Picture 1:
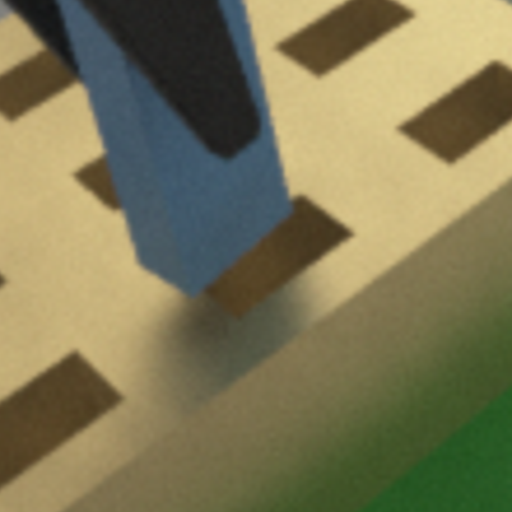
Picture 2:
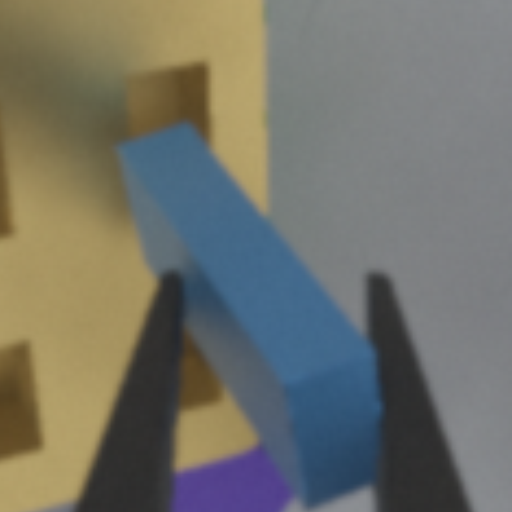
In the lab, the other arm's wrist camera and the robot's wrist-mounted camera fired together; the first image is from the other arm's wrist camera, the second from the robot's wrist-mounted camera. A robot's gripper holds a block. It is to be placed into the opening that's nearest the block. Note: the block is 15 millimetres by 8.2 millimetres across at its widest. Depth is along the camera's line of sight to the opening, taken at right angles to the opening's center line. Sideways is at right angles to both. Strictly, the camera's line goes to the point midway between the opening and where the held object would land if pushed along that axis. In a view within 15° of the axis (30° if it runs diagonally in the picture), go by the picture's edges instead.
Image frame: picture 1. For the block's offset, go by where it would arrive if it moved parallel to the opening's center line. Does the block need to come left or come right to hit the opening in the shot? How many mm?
Right, 5 mm

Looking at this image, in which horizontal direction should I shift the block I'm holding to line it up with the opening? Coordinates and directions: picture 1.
To the right.

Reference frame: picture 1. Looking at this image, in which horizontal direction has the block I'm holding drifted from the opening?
To the left.

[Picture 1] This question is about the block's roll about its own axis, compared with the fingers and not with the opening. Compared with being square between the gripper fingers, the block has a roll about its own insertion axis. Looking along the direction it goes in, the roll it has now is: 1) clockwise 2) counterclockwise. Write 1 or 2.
2

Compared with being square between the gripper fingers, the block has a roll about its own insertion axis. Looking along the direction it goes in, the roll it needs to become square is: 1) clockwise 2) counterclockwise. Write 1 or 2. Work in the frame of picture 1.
1

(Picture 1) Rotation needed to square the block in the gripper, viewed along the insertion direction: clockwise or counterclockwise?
Clockwise

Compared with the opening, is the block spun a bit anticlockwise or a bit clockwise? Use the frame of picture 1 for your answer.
anticlockwise

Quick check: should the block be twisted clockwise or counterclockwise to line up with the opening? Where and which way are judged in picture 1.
clockwise

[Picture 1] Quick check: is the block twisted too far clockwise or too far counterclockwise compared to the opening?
counterclockwise
